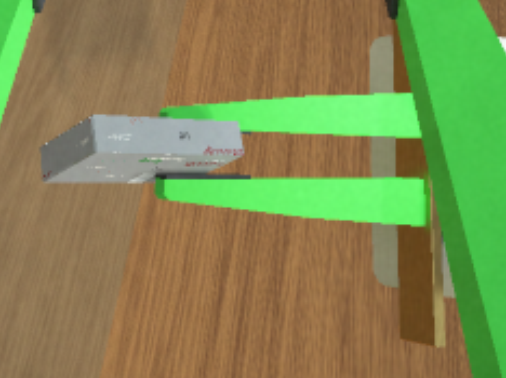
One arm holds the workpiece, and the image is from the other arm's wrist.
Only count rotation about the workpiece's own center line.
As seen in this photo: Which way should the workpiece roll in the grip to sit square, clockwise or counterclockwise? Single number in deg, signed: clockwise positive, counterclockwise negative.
18
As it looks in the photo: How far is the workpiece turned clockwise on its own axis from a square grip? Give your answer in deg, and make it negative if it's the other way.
-18
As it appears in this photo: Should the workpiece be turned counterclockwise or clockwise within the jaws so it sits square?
Clockwise
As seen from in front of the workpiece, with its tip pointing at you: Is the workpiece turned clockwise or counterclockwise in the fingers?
Counterclockwise
